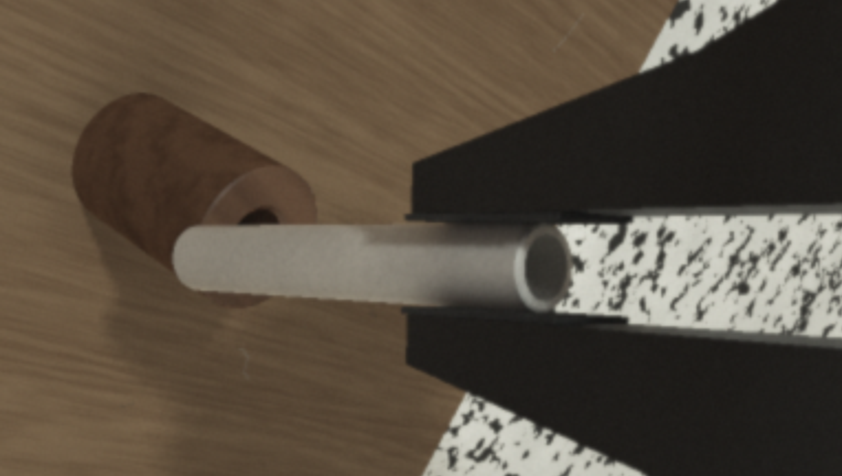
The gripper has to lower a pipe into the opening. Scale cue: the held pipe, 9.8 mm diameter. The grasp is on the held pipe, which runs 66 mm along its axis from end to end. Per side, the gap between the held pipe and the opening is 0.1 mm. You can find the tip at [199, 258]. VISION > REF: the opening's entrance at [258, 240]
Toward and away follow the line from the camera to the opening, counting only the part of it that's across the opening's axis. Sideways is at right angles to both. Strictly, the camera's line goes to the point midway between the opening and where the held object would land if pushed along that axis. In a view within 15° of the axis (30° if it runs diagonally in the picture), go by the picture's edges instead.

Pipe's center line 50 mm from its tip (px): [440, 264]
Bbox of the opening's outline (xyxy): [233, 211, 283, 268]
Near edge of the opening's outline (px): [240, 227]
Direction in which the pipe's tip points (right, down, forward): [-0.62, -0.06, 0.78]
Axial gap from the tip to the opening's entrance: 4.0 mm
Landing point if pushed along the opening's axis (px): [185, 247]

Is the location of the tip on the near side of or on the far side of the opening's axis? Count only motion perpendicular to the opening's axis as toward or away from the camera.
Near side

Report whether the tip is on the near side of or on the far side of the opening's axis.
Near side

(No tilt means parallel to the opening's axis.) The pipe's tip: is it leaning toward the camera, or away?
away

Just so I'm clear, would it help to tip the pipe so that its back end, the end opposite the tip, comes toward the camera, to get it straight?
No

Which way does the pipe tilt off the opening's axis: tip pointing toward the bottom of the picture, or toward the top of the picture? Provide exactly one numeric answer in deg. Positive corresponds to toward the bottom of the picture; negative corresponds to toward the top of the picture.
18.7

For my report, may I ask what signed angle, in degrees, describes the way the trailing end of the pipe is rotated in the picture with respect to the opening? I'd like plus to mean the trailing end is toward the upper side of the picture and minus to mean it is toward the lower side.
+18.7°

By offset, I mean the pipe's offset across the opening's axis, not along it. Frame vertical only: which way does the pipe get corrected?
Toward the top

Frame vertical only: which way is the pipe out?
Toward the bottom
